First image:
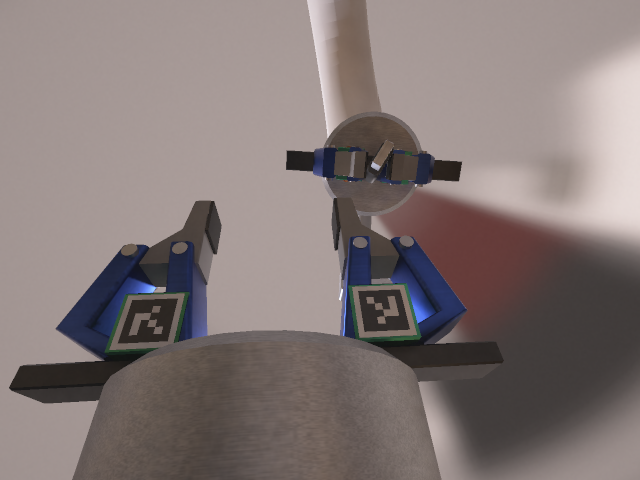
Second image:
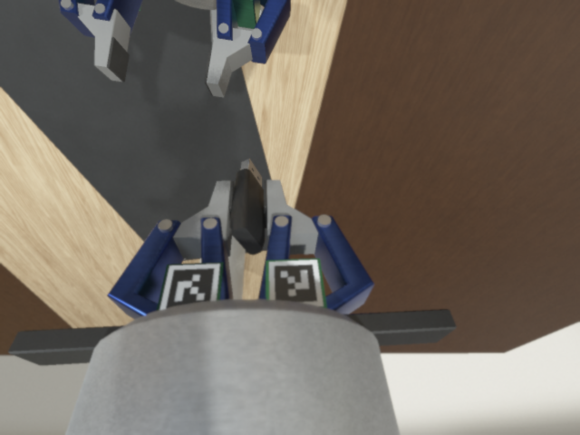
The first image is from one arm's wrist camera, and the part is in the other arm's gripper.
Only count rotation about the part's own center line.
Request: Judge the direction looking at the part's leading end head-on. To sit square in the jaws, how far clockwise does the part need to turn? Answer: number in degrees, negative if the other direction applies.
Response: -27
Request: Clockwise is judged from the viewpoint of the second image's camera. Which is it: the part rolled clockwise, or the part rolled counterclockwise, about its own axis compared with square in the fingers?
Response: counterclockwise
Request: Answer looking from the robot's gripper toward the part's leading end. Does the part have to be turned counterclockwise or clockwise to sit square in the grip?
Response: clockwise
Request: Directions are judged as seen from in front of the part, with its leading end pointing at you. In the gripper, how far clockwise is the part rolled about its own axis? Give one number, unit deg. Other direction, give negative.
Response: 27
